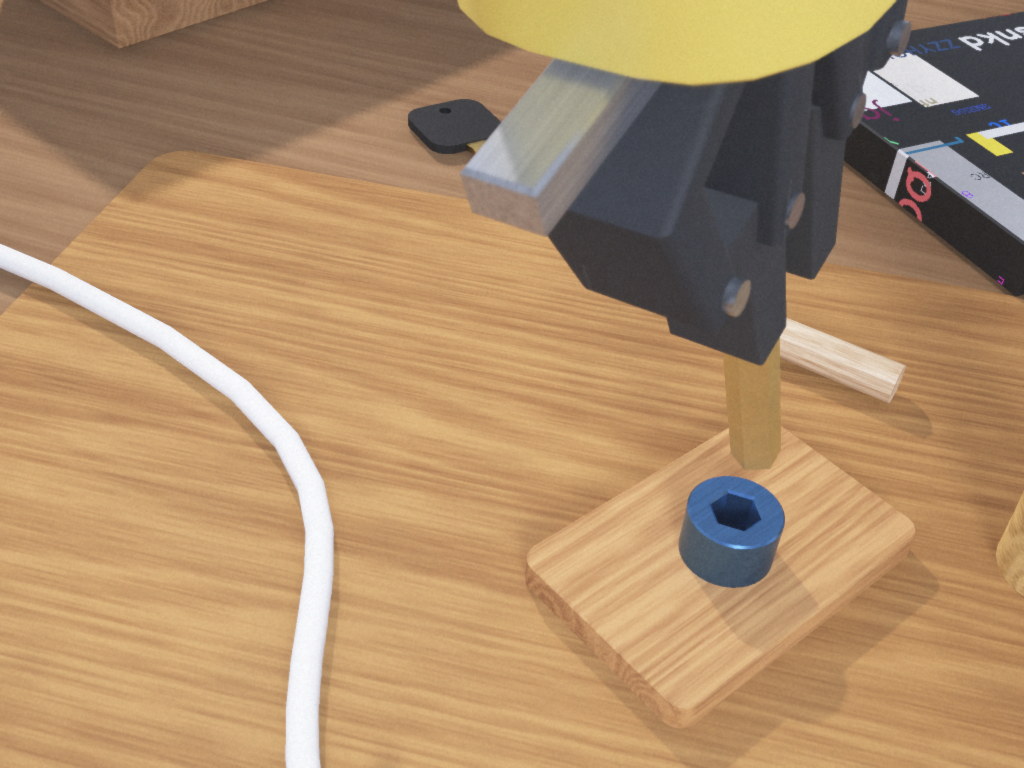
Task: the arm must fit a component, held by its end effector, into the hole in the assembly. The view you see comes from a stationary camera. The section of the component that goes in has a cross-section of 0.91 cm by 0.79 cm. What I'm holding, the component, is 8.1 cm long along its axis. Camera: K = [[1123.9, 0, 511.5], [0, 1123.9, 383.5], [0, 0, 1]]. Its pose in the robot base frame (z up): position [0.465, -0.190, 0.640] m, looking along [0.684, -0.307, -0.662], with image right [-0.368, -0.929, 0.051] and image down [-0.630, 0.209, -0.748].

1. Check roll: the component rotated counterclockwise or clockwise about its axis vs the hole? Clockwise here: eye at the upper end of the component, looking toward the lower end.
counterclockwise
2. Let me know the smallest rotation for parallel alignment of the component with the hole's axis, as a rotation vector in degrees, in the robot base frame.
[18, 6, 0]
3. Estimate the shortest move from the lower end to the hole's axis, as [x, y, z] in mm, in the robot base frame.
[0.0, 0.9, 0.0]
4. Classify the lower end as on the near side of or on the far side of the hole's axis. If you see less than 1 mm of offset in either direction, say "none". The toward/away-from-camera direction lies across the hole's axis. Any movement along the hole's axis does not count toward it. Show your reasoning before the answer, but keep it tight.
Lower end at x=755, y=452, hole at x=736, y=510
Gap along the axis ≈ 15.4 mm
Pushed straight in, it lands at x=740, y=509
Its miss has a component of 2.1 px to the far side
Scale that way ≈ 3.7 px/mm
Offset = 2.1 / 3.7 = 0.6 mm
Answer: none
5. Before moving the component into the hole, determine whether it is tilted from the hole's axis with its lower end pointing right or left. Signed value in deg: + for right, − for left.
9
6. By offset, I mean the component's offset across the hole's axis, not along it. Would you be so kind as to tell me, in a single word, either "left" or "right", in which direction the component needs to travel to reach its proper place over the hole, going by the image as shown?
left
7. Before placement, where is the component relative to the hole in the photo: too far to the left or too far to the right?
It's too far to the right.
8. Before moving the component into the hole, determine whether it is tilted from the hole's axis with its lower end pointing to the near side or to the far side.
far side
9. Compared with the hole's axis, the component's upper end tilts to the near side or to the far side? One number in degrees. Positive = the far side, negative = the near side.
-17
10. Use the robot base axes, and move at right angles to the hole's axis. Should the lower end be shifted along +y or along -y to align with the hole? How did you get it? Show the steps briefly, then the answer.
Move right ≈ -0.7 mm, along [-0.66, -0.75, 0.00]
Move to the far side ≈ -0.6 mm, along [0.75, -0.66, 0.00]
y: -0.7 × -0.75 + -0.6 × -0.66 = 0.9 mm
Answer: +y
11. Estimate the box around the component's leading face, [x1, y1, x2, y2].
[735, 436, 776, 469]
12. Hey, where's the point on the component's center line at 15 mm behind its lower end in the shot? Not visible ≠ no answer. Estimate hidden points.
x=753, y=407
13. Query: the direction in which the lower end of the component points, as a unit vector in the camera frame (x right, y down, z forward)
[0.20, 0.58, 0.79]
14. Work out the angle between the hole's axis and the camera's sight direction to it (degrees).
44°
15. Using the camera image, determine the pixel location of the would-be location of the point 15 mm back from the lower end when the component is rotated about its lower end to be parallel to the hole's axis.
x=772, y=392
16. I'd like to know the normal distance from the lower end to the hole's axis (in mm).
0.9 mm
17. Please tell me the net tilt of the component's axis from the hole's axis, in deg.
19°
